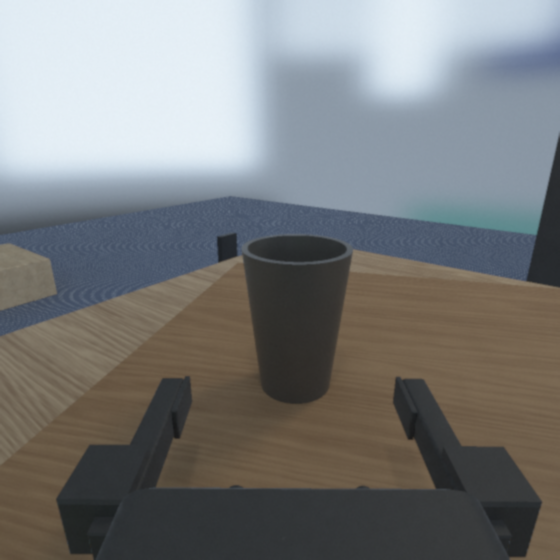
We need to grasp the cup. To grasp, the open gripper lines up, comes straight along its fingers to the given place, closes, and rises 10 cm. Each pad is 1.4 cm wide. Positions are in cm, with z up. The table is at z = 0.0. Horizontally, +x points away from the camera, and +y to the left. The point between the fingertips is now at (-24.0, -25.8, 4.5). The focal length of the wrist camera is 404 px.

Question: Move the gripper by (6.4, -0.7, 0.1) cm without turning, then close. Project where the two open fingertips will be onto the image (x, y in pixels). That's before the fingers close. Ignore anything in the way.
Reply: (223, 325) and (377, 325)

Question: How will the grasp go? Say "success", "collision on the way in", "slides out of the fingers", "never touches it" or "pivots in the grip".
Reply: success

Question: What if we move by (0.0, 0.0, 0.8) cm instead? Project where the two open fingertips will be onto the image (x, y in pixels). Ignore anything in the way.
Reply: (190, 374) and (395, 374)

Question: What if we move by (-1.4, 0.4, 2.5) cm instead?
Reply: (170, 358) and (399, 359)
